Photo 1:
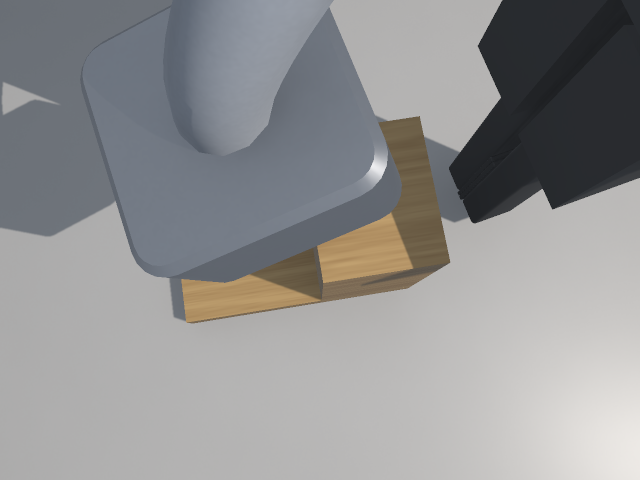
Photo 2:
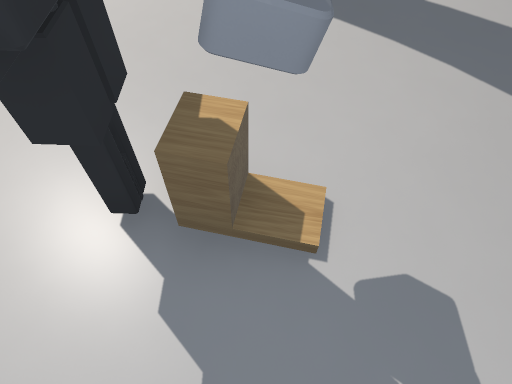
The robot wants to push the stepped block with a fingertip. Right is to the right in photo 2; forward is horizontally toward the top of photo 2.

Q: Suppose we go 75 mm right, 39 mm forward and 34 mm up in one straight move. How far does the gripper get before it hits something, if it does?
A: About 30 mm
